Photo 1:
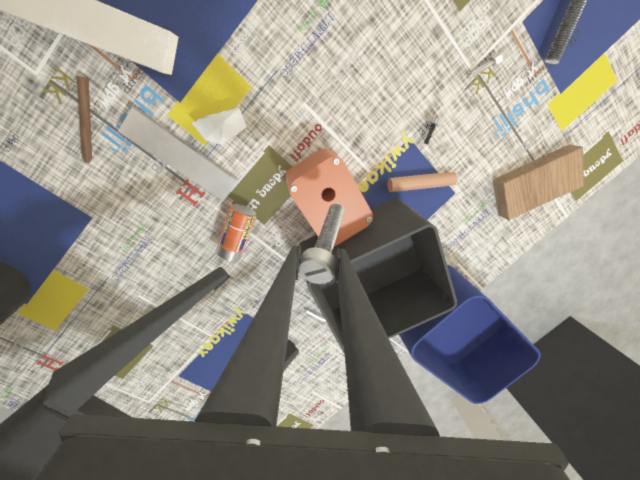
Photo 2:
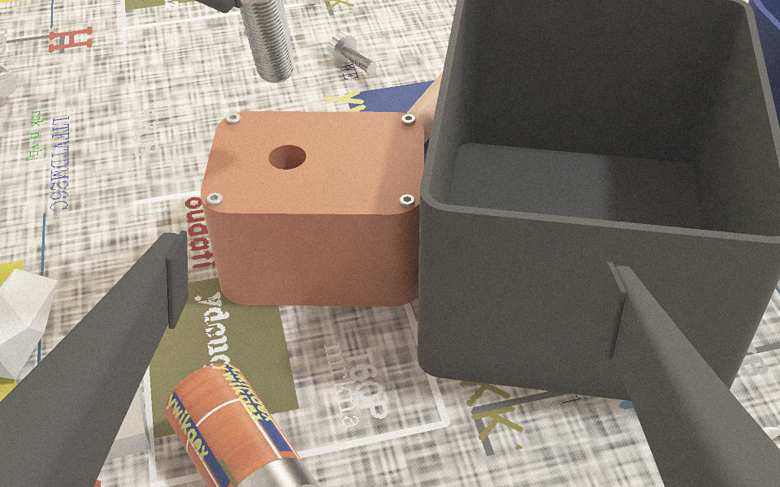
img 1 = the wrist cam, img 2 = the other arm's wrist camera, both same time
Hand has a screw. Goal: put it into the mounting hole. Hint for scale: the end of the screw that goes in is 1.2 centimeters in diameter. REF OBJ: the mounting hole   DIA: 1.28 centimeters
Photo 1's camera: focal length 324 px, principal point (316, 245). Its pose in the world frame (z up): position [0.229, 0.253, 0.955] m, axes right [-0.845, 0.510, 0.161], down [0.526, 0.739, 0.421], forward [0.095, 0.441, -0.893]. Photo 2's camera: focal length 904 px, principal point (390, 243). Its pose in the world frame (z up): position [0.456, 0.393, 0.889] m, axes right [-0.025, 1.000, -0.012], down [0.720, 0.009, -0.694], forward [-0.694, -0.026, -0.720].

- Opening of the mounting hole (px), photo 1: (328, 194)
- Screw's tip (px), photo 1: (336, 209)
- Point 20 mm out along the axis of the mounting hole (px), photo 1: (333, 201)
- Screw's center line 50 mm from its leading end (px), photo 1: (321, 253)
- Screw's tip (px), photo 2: (275, 66)
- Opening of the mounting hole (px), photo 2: (287, 157)
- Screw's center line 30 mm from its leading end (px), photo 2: (264, 17)
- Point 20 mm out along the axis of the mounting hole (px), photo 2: (281, 109)
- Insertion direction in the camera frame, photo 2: [0.01, 0.69, 0.72]
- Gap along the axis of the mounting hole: 37 mm
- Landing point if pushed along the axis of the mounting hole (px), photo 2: (287, 159)
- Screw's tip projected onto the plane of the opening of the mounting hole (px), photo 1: (327, 195)
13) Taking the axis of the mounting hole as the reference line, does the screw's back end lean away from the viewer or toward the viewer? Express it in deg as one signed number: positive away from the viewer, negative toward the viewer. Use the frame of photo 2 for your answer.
-29
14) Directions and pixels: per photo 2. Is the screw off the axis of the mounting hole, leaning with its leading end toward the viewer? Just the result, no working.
No
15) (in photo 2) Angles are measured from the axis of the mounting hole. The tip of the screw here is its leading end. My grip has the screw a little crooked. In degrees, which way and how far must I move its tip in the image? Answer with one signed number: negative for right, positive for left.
3°
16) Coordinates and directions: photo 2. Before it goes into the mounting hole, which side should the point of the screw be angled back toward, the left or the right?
It should be angled back toward the left.
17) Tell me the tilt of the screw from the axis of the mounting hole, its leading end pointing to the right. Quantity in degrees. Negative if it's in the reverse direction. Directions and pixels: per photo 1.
23
